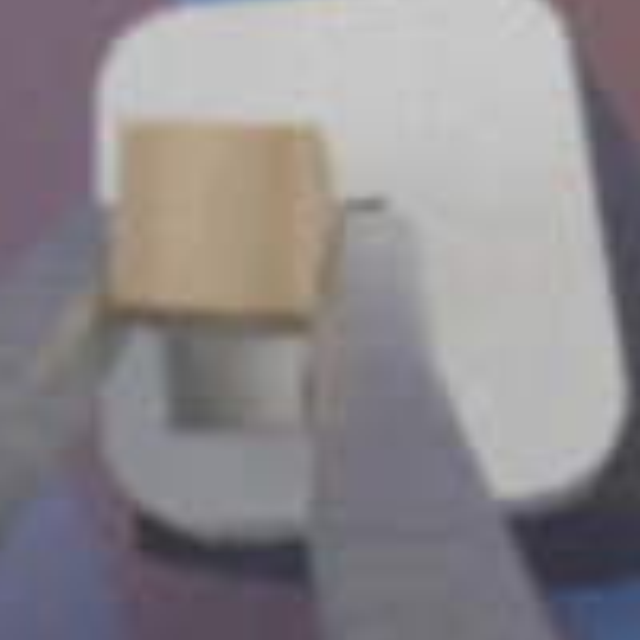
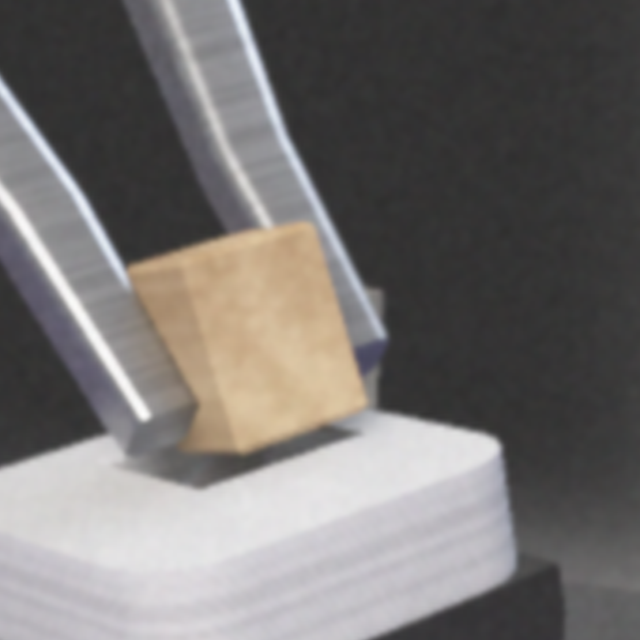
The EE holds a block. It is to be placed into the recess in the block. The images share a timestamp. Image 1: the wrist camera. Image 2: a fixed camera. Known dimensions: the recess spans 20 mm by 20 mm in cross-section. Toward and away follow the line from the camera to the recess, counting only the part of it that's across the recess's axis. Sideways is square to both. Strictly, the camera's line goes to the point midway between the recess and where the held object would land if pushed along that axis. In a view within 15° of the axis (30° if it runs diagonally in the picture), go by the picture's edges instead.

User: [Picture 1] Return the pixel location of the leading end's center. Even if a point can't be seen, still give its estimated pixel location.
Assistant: x=247, y=253
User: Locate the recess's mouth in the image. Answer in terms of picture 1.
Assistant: x=280, y=317
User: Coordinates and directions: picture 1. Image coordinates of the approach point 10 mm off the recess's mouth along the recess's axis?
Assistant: x=261, y=285
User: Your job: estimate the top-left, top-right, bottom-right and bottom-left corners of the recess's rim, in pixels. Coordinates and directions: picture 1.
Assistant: x=166, y=223, x=381, y=203, x=402, y=413, x=175, y=431
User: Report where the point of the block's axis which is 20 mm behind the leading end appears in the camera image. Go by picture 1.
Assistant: x=214, y=219
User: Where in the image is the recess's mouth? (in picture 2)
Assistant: x=229, y=447
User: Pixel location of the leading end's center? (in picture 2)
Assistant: x=274, y=433
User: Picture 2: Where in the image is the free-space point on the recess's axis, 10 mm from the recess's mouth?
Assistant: x=214, y=360
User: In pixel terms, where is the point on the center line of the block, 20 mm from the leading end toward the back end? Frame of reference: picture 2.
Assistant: x=220, y=256
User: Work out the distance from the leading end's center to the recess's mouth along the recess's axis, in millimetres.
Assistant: 1.8 mm
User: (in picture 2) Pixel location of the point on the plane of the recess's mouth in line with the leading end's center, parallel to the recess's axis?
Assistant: x=276, y=448
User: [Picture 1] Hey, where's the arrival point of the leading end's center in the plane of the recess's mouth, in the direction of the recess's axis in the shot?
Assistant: x=250, y=259
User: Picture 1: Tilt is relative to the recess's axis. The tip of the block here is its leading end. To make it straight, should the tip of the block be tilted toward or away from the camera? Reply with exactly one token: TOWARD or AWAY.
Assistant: TOWARD
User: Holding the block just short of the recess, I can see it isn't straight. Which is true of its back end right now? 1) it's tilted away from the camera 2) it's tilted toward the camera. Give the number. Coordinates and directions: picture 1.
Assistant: 2
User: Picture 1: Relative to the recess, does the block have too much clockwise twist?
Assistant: Yes.
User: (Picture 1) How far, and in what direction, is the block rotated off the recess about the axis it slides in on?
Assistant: 7 degrees clockwise
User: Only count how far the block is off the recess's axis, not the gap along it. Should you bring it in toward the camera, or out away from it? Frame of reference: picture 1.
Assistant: In toward the camera
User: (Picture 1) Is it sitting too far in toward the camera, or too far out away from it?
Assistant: Too far out away from it
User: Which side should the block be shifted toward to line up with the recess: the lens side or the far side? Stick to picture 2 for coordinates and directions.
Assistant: the far side
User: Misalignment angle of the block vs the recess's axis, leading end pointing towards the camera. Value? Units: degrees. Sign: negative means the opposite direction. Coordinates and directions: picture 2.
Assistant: 8
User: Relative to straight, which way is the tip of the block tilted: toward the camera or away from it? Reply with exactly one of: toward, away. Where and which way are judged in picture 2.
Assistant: toward
